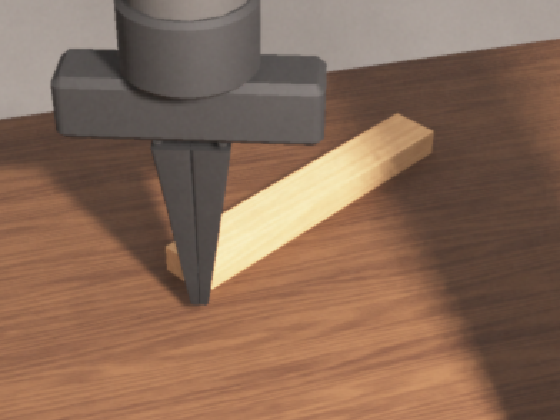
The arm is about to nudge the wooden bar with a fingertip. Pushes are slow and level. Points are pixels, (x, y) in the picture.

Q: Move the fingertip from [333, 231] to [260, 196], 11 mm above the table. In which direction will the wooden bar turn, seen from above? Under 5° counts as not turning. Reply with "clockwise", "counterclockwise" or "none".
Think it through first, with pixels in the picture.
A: In the picture, it goes mostly left.
The center of mass is at [308, 196].
The push's line passes below the center of mass.
Pushing left, below the center of mass, turns it clockwise.
Answer: clockwise
